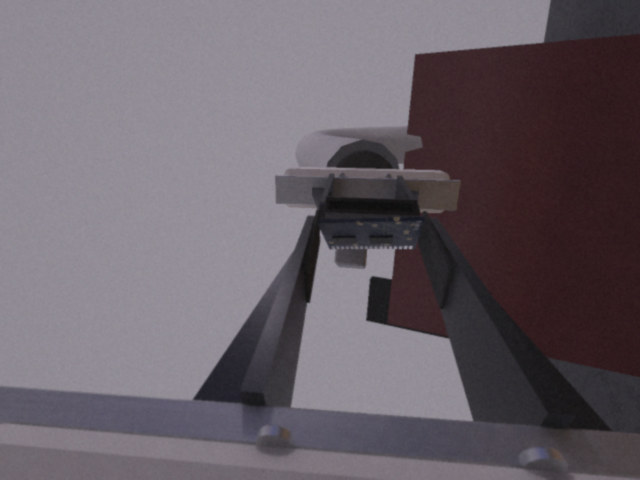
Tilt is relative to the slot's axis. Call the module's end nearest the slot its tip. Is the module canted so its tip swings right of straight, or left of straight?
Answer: Right
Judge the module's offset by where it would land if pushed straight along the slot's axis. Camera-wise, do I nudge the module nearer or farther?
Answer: farther
